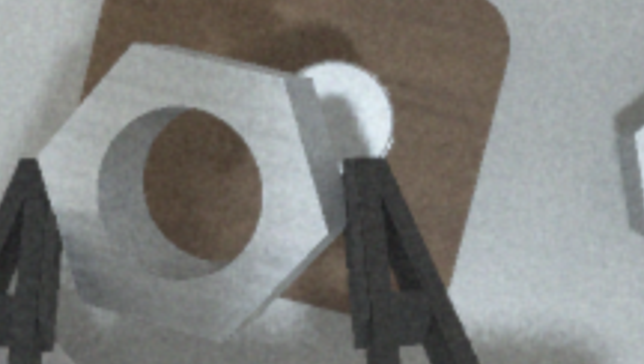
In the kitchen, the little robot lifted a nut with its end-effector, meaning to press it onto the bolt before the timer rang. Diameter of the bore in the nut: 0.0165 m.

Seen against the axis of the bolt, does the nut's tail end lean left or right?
left
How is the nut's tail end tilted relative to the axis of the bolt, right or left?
left
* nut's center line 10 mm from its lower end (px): (189, 190)
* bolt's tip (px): (333, 121)
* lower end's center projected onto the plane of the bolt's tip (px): (239, 183)
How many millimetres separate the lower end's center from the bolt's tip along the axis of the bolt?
Unclear when looking along the axis: about 27 to 45 mm. A side view would settle it.
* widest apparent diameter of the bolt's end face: 114 px
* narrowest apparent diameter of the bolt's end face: 113 px
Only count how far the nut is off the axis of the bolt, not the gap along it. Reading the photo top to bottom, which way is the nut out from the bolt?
Toward the bottom
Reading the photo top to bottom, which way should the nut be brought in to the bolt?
Toward the top
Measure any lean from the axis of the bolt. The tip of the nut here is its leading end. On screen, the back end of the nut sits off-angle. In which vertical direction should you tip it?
Up
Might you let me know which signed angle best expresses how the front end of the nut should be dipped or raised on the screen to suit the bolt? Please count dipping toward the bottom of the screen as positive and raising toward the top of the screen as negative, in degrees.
+4°
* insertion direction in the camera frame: [0.09, -0.05, 0.99]
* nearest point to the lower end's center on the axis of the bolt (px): (333, 106)
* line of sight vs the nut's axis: 16 degrees
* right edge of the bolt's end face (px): (390, 120)
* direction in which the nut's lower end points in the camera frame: [0.27, -0.12, 0.95]
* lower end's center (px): (217, 183)
